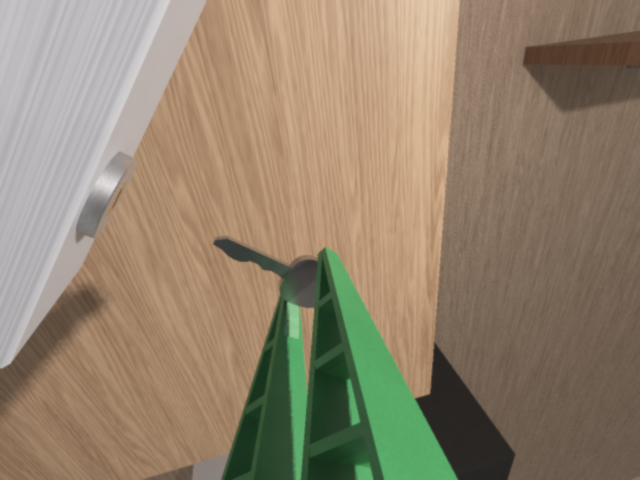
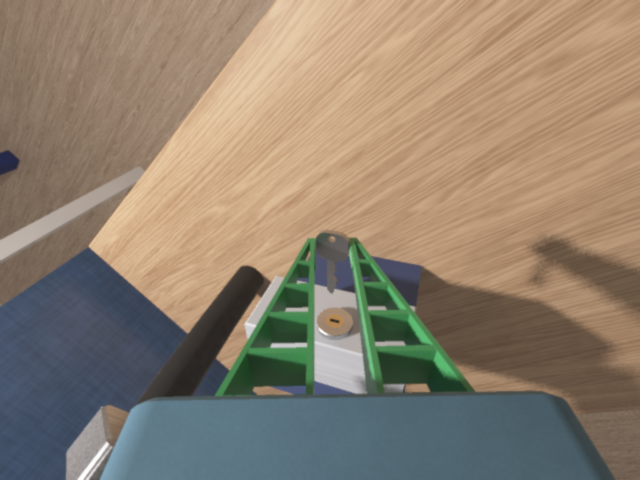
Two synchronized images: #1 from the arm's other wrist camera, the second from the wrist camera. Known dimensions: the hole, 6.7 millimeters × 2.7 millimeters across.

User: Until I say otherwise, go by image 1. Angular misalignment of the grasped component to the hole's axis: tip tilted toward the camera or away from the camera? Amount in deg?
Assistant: 0 degrees

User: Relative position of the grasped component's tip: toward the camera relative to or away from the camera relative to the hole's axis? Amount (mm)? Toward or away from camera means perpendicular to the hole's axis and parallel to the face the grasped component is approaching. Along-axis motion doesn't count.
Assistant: toward, 2.7 mm

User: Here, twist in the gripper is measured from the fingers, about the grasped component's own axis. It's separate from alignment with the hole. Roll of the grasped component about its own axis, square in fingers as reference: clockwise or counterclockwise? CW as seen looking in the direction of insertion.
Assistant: clockwise
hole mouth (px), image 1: [116, 198]
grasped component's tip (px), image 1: [214, 240]
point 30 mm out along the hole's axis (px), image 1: [214, 241]
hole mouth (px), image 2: [334, 320]
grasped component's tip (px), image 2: [332, 292]
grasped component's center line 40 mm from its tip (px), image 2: [332, 241]
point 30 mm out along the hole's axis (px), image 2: [335, 289]
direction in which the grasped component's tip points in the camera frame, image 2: [0.01, 0.81, 0.59]
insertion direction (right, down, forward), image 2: [0.01, 0.81, 0.59]
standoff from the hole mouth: 29.1 mm
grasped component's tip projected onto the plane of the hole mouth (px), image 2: [331, 322]
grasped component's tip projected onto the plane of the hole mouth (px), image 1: [116, 197]

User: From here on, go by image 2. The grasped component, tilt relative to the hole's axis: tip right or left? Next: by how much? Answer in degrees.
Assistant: 0 degrees
